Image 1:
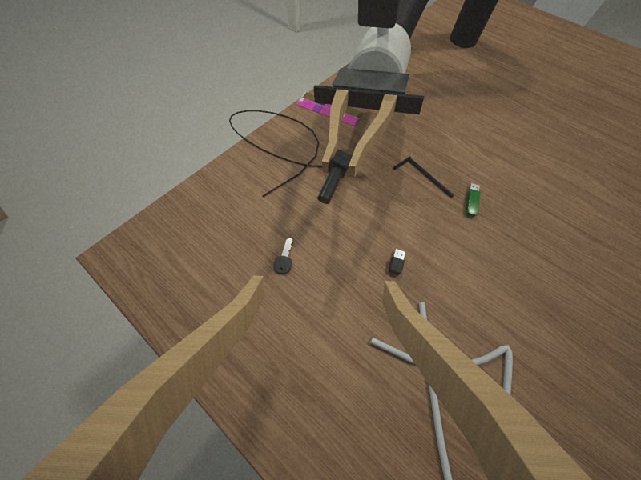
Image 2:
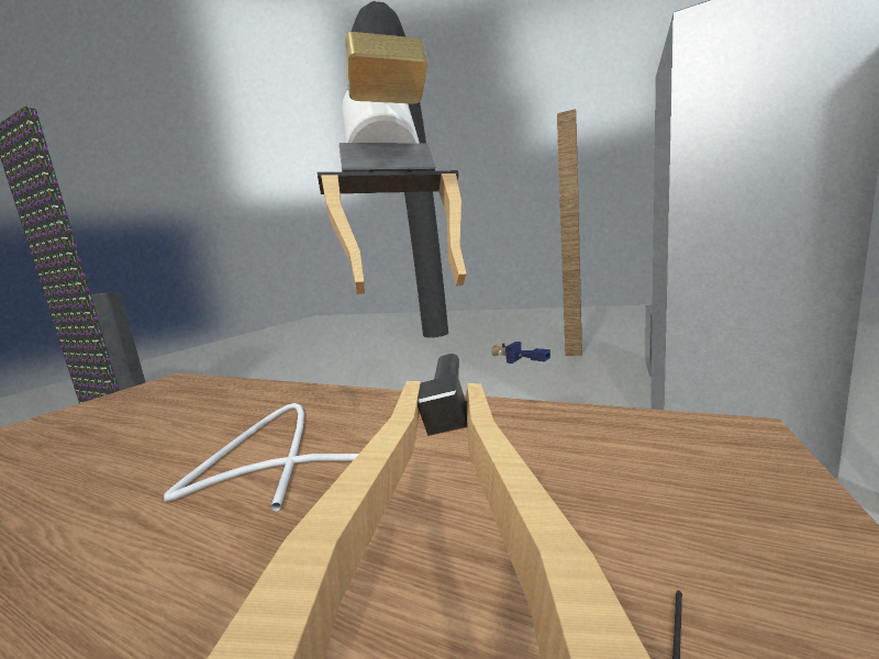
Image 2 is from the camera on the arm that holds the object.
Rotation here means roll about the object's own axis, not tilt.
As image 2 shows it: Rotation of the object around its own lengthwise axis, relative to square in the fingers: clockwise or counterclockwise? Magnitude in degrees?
18° counterclockwise

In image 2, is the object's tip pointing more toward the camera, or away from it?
Away
